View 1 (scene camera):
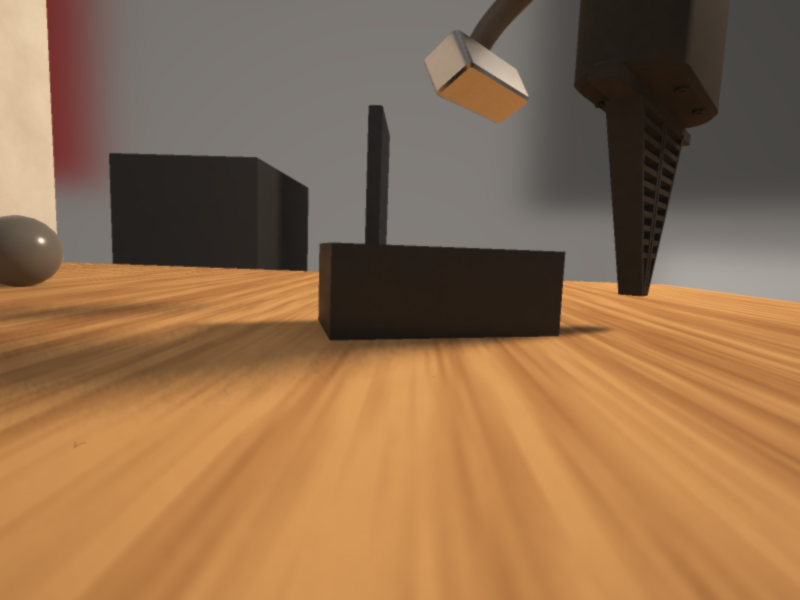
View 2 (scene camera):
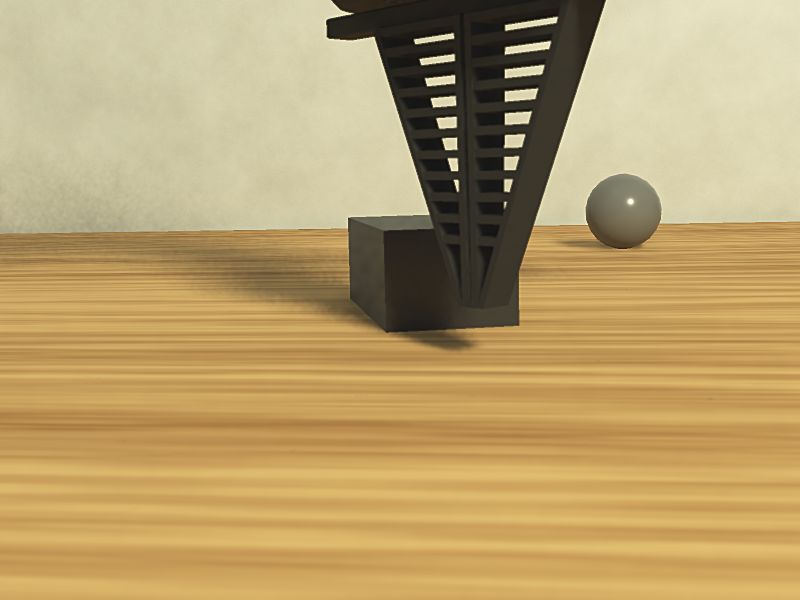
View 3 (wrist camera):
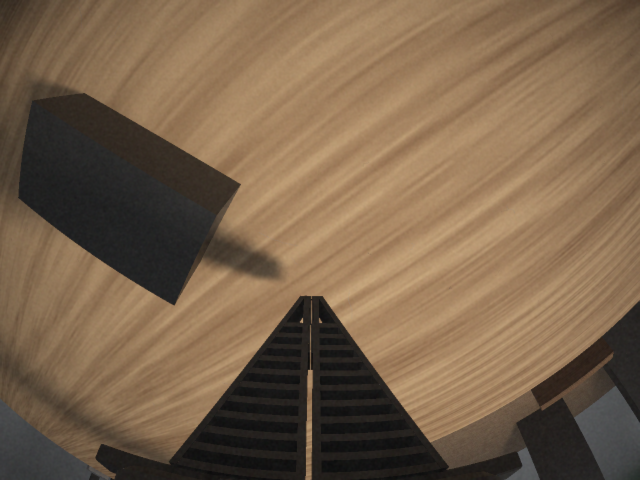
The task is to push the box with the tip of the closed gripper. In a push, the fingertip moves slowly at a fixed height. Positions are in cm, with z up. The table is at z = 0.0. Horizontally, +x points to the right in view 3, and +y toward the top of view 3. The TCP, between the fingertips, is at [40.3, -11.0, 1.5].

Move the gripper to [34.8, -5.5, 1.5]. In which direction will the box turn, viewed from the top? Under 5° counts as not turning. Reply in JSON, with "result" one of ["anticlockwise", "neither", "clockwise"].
{"result": "anticlockwise"}

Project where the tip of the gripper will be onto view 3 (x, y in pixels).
[165, 185]

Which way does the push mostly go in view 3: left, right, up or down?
left
